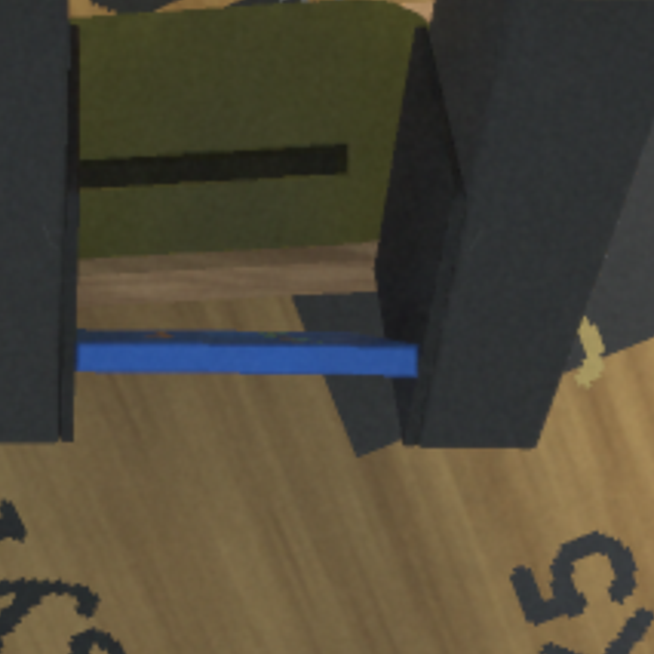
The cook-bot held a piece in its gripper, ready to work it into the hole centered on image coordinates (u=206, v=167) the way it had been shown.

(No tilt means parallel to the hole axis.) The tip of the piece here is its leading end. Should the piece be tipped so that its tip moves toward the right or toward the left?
Its tip should move toward the right.
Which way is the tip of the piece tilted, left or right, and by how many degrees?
Left, 4 degrees
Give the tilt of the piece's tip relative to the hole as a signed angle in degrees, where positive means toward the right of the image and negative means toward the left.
-4°
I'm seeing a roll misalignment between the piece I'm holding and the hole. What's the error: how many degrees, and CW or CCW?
4° CW
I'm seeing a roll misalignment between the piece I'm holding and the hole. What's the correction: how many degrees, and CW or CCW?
4° CCW
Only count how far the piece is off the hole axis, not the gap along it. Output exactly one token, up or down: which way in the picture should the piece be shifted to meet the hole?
up
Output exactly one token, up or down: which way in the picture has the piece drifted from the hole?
down
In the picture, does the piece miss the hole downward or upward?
It misses downward in the picture.
